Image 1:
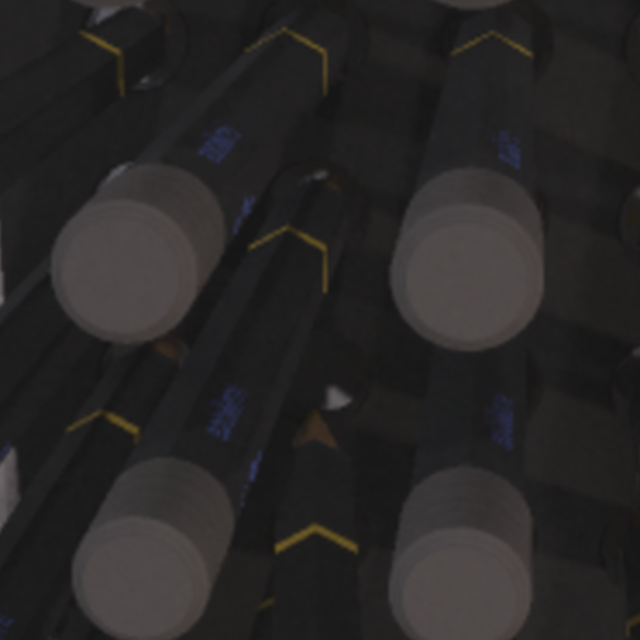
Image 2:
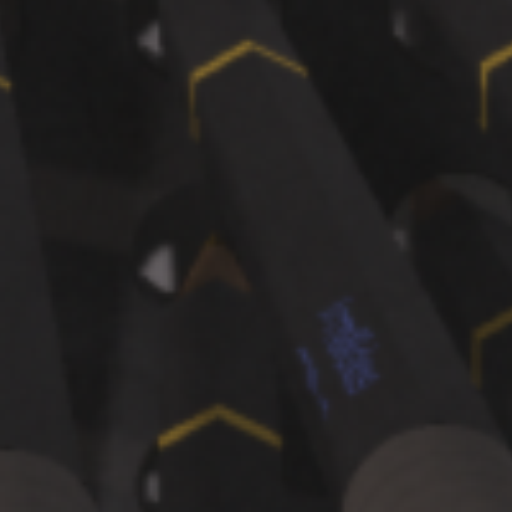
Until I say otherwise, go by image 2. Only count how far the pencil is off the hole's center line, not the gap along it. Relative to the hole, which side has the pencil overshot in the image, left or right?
Right
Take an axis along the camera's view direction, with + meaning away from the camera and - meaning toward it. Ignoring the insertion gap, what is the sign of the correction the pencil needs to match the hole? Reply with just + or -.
+
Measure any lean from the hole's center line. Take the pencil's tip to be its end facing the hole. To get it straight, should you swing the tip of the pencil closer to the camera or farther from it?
closer
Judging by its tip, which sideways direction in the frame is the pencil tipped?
Right
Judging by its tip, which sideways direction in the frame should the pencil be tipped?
Left
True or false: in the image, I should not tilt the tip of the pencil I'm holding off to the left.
False
